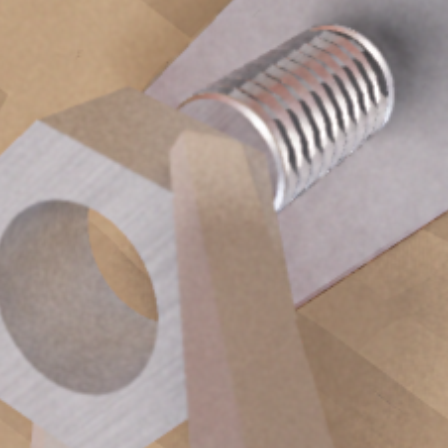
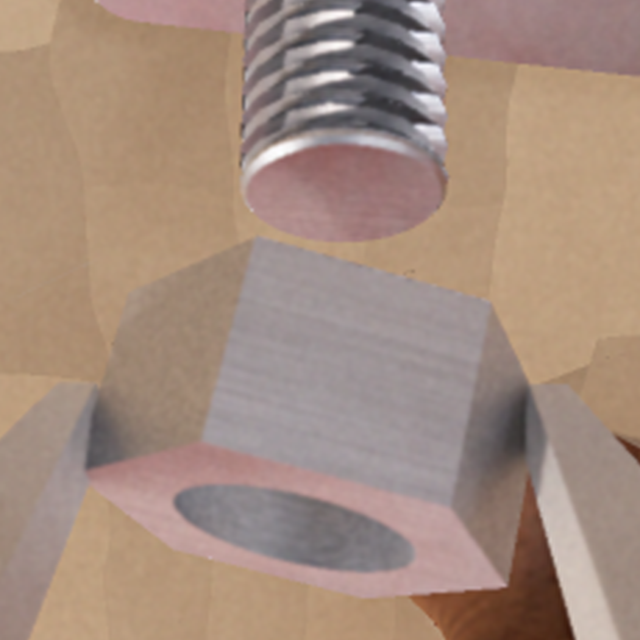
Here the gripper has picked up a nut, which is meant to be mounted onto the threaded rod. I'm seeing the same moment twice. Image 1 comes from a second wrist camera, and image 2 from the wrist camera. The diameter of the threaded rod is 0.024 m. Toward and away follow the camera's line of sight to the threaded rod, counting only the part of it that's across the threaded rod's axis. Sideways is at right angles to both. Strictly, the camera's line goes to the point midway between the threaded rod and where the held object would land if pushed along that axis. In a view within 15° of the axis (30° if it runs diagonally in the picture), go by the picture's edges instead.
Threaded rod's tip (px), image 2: [343, 196]
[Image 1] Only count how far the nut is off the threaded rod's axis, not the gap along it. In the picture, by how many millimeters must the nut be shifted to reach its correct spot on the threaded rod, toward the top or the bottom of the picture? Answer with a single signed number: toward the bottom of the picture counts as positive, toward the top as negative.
-4.0 mm
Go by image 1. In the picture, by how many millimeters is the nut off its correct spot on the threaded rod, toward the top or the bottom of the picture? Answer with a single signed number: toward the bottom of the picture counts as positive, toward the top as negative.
+4.0 mm
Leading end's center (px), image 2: [337, 347]
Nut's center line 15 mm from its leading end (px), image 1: [97, 280]
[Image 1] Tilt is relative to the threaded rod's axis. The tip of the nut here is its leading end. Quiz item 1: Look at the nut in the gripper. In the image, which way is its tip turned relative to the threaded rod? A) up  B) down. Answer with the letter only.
B
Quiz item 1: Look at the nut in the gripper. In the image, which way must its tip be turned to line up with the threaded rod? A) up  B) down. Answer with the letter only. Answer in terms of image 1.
A
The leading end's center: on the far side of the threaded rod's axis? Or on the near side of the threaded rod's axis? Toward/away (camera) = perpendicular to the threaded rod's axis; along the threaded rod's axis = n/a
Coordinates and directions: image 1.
Near side
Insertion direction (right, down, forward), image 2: [0.01, -0.95, 0.31]
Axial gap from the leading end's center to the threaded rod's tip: 20.1 mm
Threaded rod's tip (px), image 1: [220, 163]
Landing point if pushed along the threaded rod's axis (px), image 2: [338, 176]
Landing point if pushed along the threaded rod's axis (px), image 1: [241, 180]
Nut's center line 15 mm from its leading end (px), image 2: [306, 480]
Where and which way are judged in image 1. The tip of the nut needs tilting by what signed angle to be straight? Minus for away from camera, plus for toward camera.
+12°
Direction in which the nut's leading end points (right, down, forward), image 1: [0.45, -0.12, 0.88]
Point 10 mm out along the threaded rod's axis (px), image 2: [343, 277]
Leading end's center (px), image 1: [159, 239]
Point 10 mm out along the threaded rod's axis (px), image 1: [181, 190]
